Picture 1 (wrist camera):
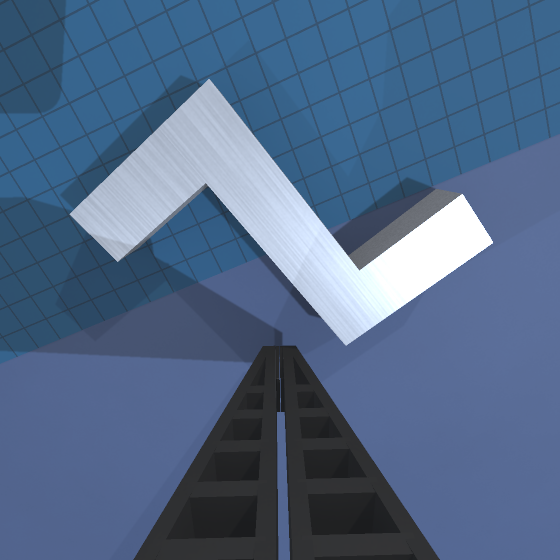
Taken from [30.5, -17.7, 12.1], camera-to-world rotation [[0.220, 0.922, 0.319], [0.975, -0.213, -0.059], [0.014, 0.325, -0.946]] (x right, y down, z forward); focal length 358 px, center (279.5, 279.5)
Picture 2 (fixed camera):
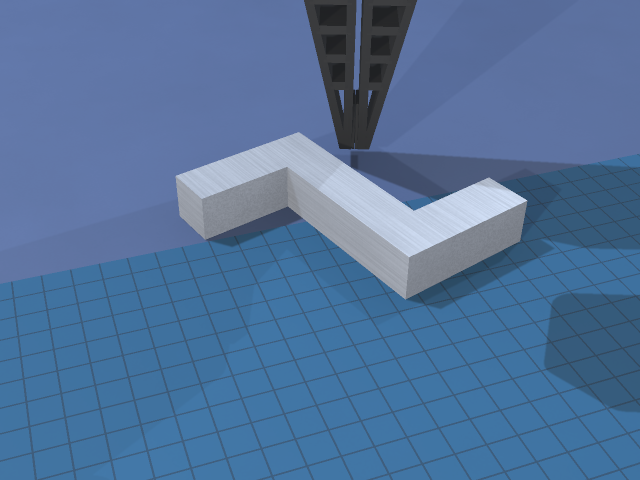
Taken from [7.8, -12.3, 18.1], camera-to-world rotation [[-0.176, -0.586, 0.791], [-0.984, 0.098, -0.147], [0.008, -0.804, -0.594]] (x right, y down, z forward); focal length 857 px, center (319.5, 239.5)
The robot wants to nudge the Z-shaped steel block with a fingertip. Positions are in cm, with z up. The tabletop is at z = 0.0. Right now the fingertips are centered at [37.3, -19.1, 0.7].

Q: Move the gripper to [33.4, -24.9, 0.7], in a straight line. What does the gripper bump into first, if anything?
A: Nothing
